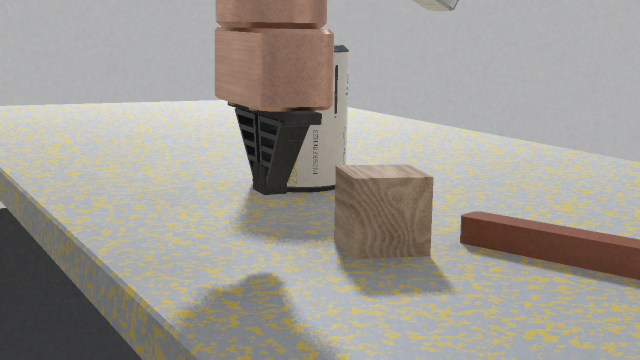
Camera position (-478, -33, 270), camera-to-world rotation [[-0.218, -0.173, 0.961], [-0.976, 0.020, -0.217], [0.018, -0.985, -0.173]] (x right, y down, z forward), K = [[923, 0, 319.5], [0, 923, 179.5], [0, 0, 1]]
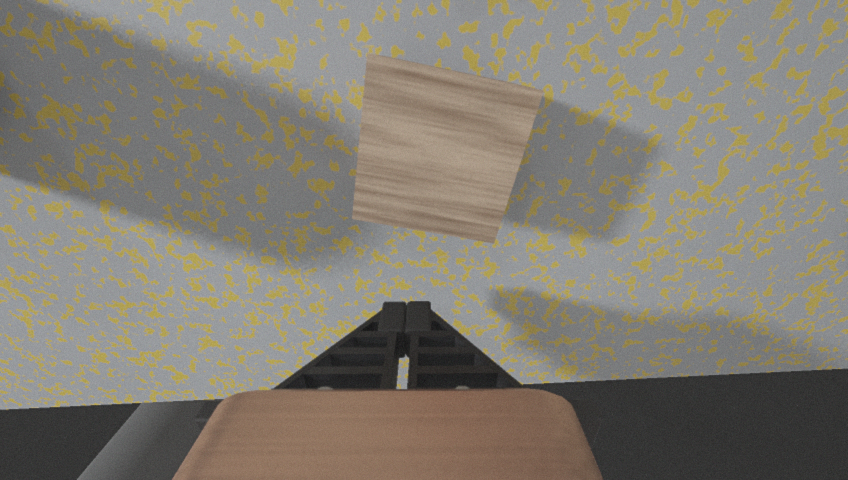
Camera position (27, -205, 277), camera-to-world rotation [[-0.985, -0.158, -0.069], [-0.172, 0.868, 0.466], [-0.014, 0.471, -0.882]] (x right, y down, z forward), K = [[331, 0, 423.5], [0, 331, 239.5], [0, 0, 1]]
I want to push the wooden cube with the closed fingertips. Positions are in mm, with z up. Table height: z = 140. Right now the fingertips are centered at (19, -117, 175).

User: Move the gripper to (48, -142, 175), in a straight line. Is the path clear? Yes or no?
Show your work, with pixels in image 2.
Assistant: Path of the gripper's tip: (407, 314) to (337, 248)
Height above the table: 35 mm to 35 mm
Nothing is in the way.
Answer: Yes

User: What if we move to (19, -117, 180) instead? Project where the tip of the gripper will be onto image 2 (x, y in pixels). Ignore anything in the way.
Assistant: (406, 324)
